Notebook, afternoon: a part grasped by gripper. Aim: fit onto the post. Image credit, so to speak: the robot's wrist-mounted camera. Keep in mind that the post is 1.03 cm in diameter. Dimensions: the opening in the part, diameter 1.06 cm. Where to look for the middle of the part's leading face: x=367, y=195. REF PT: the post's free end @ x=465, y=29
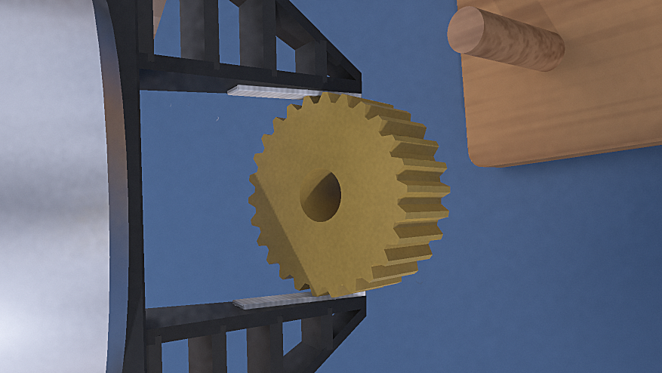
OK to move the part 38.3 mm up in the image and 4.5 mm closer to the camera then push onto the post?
No. Swing the part's rear end 3° down in the image and 11° farther from the camera, pivoting on its leading end. Then make that move, and push it straight on.
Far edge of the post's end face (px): x=447, y=30
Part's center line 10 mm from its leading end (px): x=339, y=195
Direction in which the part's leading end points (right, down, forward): [0.59, -0.01, 0.81]

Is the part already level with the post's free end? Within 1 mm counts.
No
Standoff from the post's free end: 19.5 mm
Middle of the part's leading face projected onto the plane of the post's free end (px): x=427, y=194
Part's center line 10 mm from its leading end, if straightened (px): x=332, y=195
